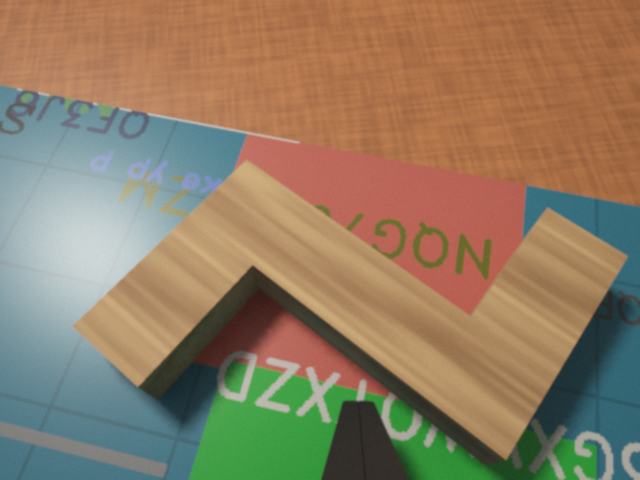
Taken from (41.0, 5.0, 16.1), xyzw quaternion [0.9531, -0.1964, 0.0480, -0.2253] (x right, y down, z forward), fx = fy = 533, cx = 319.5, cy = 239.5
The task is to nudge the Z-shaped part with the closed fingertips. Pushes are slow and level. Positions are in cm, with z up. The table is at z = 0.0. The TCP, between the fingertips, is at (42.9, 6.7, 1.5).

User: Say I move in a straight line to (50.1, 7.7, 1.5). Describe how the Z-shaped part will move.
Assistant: It slides, and turns counterclockwise by about 35° (seen from above).

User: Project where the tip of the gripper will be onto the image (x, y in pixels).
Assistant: (562, 279)

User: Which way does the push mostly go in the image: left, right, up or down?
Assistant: right
